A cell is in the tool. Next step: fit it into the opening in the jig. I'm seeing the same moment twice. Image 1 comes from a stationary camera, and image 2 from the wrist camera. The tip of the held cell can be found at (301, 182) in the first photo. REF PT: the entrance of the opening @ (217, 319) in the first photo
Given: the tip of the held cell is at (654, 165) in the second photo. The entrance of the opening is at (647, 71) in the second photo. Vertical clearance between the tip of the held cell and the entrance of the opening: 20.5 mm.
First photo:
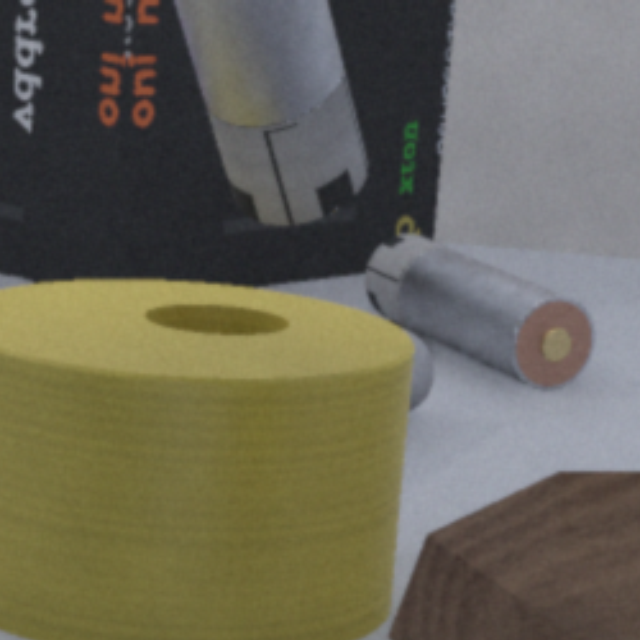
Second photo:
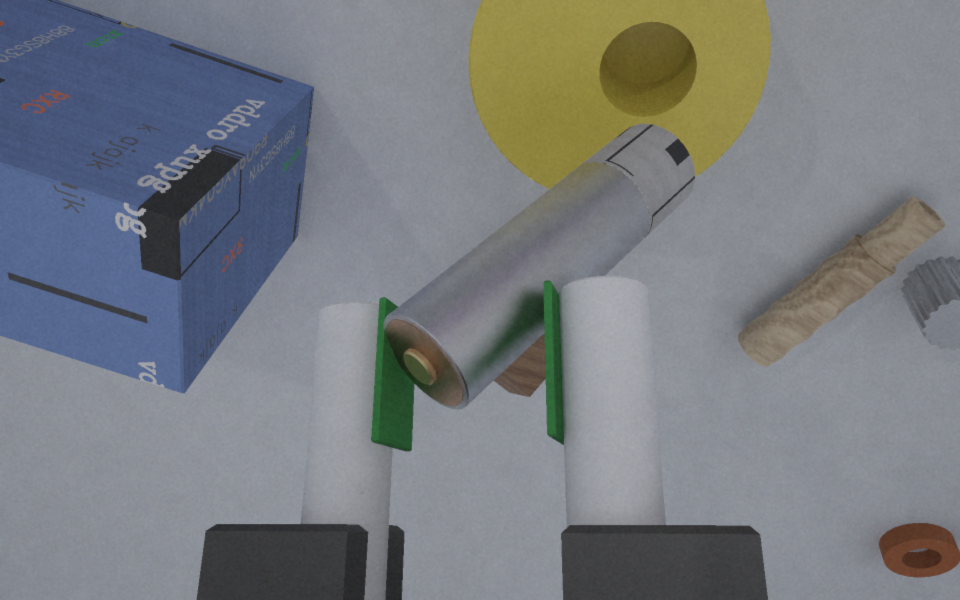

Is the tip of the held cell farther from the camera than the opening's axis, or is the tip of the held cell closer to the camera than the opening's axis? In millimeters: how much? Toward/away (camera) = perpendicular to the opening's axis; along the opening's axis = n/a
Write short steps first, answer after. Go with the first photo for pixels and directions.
The first photo: tip at (301, 182), opening at (217, 319)
The second photo: tip at (654, 165), opening at (647, 71)
Let g be the gap along the axis, d the offset away from the first photo's camera, and s the offset to the right in the first photo
s ≈ 10.1 mm
In the first photo it looks 18.7 mm out along the axis: 0.98 g + 0.2 d = 18.7
In the second photo it looks 0.3 mm across the axis (right is positive): 0.83 d + 0.56 s = 0.3
Solving: g = 20.4 mm, d = -6.5 mm
So: Closer, 6.5 mm
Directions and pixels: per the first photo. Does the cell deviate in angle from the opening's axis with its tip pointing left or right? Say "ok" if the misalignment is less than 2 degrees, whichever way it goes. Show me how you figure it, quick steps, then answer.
Tip at (301, 182)
20 mm back along its center line: (266, 58)
If it were straight, that would be at (312, 27)
The difference has a component of 43.8 px left
At about 7.75 px/mm, that's 43.8 / 7.75 = 5.7 mm
Its rear end leans asin(5.7 / 20) = 17° that way, so its tip points right
So: Right
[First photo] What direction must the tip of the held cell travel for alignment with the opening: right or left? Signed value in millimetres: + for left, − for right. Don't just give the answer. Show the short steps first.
Tip at (301, 182), opening at (217, 319)
Gap along the axis ≈ 20.5 mm
Pushed straight in, it lands at (289, 334)
Its miss has a component of 73.6 px right
Scale that way ≈ 7.29 px/mm
Offset = 73.6 / 7.29 = 10.1 mm
So: 10.1
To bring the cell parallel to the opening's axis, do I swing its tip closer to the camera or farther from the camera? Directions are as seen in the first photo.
Closer
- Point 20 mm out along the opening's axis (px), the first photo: (226, 173)
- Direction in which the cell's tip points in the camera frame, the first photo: [0.24, 0.63, 0.74]
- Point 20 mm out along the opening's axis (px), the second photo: (649, 107)
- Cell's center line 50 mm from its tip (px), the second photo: (488, 308)
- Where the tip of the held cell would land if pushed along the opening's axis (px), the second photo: (651, 124)
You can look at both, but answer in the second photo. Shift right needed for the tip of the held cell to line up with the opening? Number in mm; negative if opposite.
-0.3
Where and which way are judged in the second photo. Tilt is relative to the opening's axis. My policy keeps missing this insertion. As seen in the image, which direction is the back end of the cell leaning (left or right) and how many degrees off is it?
Left, 33 degrees
